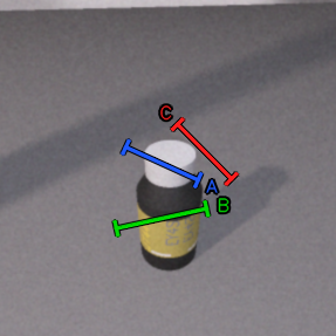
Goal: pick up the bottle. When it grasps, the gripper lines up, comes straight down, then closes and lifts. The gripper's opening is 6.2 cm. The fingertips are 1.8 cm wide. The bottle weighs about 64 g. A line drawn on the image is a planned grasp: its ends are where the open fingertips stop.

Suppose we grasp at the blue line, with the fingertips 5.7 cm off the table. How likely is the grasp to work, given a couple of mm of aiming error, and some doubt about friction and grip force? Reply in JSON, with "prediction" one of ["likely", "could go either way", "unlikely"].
{"prediction": "unlikely"}
